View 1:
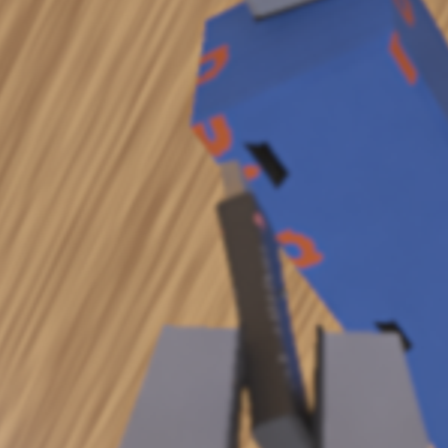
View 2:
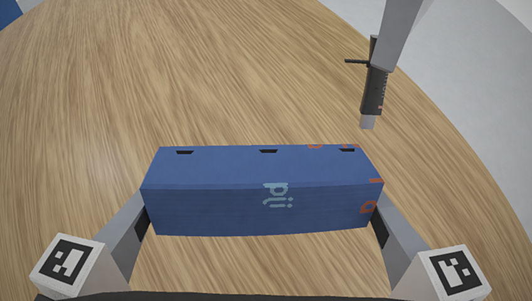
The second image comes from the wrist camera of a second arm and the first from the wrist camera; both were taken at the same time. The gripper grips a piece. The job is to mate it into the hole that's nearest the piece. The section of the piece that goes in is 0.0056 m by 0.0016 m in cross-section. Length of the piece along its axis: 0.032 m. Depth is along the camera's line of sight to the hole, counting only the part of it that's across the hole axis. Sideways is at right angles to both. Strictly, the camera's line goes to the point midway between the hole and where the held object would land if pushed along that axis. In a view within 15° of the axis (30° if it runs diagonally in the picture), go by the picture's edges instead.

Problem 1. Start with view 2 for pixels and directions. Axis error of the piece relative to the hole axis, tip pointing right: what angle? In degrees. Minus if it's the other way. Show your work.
Tip at (366, 127)
20 mm back along its center line: (377, 74)
If it were straight, that would be at (378, 71)
The difference has a component of 1.1 px left
At about 3.21 px/mm, that's 1.1 / 3.21 = 0.3 mm
Its tail end leans asin(0.3 / 20) = 1° that way, so its tip points right
Final answer: 1
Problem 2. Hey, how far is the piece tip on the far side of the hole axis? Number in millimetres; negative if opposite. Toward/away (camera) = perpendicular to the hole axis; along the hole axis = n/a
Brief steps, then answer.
View 2: tip at (366, 127), hole at (347, 149)
View 1: tip at (238, 179), hole at (269, 162)
Let g be the gap along the axis, d the offset away from view 2's camera, and s the offset to the right in view 2
s ≈ 4.8 mm
In view 2 it looks 8.9 mm out along the axis: 0.87 g + 0.5 d - 0.01 s = 8.9
In view 1 it looks -2.7 mm across the axis (right is positive): -1.0 d - 0.07 s = -2.7
Solving: g = 8.9 mm, d = 2.4 mm
Final answer: 2.4
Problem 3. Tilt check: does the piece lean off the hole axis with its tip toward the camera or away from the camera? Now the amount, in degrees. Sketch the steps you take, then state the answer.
Tip at (366, 127)
20 mm back along its center line: (377, 74)
If it were straight, that would be at (378, 71)
The difference has a component of 2.2 px toward the camera
At about 0.66 px/mm, that's 2.2 / 0.66 = 3.3 mm
Its tail end leans asin(3.3 / 20) = 9° that way, so its tip points away from the camera
Final answer: Away, 9°
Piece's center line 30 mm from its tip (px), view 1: (285, 431)
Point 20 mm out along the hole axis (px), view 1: (262, 301)
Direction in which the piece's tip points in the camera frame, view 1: [-0.12, -0.62, 0.77]
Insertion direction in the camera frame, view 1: [0.04, -0.62, 0.78]
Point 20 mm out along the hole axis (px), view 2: (358, 96)
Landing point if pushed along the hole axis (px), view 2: (361, 150)
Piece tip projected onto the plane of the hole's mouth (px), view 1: (243, 123)
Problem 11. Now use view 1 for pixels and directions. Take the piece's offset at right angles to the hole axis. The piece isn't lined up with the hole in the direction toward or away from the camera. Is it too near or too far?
Too near
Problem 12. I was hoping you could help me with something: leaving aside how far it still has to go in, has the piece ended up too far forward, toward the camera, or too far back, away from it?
forward
